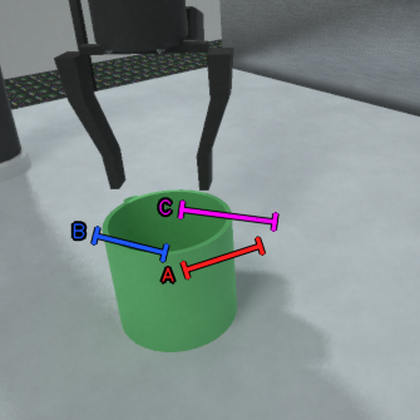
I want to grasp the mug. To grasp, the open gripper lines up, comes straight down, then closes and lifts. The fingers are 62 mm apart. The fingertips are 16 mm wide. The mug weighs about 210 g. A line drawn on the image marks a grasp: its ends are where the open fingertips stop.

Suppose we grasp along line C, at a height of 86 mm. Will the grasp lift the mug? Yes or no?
No
